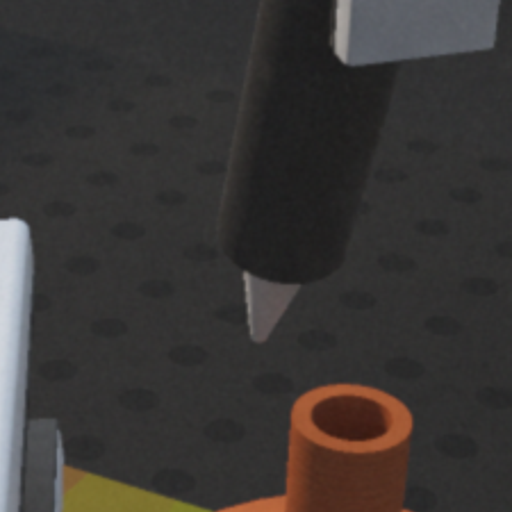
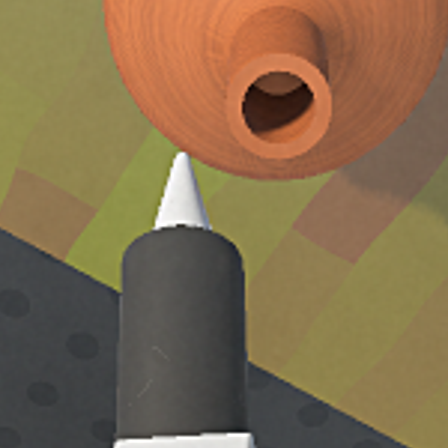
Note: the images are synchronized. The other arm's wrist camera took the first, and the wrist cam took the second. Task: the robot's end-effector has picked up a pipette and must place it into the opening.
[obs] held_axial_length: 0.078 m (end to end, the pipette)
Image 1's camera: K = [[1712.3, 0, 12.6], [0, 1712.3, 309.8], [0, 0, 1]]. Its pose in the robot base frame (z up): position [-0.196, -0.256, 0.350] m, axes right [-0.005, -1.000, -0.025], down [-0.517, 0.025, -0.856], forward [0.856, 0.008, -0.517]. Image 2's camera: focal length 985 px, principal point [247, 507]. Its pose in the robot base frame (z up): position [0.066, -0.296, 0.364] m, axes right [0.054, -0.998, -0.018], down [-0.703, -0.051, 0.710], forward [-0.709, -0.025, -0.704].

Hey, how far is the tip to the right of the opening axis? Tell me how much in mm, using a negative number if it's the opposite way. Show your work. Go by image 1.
Tip at [258, 336], opening at [351, 417]
Gap along the axis ≈ 14.9 mm
Pushed straight in, it lands at [253, 427]
Its miss has a component of 97.2 px left
Scale that way ≈ 7.27 px/mm
Offset = 97.2 / 7.27 = 13.4 mm
Answer: -13.4
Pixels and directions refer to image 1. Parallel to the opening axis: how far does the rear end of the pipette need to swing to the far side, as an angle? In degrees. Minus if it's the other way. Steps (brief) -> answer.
If it were straight, the pipette would be seen about 58° from end-on
It's seen about 41° from end-on
Its rear end leans 58 - 41 = 17° to the near side, so its tip points to the far side
Answer: 17
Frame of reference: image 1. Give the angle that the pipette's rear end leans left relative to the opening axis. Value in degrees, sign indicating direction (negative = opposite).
-7
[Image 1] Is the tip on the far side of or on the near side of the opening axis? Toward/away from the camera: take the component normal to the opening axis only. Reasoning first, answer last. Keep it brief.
Image 1: tip at [258, 336], opening at [351, 417]
Image 2: tip at [182, 158], opening at [278, 108]
Let g be the gap along the axis, d the offset away from image 1's camera, and s the offset to the right in image 1
s ≈ -13.4 mm
In image 1 it looks 9.6 mm out along the axis: 0.83 g + 0.56 d + 0.02 s = 9.6
In image 2 it looks 6.4 mm out along the axis: 0.39 g - 0.88 d + 0.25 s = 6.4
Solving: g = 14.9 mm, d = -4.5 mm
Answer: Near side
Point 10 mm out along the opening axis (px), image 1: [357, 357]
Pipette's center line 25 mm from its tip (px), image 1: [289, 208]
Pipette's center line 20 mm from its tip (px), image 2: [182, 266]
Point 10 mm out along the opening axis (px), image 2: [278, 136]
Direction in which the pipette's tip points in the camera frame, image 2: [-0.03, -0.90, 0.44]
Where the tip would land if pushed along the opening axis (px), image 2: [188, 114]
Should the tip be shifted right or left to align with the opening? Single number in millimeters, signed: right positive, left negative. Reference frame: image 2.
13.9
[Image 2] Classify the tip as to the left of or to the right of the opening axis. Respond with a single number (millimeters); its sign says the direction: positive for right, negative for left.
-13.9
